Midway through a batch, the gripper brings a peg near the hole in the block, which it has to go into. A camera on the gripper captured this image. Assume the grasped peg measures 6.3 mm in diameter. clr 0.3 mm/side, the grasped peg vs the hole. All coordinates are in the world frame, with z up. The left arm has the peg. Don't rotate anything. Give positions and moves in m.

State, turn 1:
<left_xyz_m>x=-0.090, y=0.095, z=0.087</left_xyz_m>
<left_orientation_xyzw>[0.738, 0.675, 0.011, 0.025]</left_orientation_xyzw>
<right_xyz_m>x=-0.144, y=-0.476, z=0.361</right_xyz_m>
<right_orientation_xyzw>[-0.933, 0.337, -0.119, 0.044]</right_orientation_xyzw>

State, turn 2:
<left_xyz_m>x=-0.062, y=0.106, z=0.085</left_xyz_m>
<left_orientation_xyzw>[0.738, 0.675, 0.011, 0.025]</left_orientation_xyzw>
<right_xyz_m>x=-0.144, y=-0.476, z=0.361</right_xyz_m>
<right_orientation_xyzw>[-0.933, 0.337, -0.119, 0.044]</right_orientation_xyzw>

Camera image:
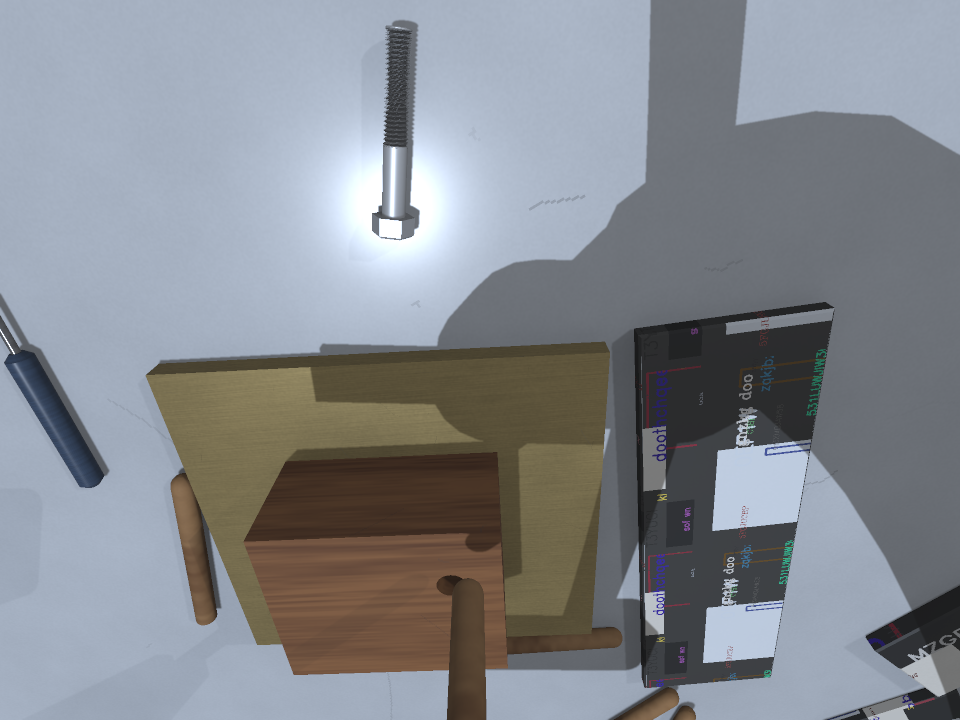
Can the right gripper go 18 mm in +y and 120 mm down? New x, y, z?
x=-0.144, y=-0.458, z=0.241
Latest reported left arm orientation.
[0.738, 0.675, 0.011, 0.025]
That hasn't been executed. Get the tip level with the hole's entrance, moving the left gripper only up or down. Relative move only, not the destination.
x=0.000, y=0.000, z=-0.009
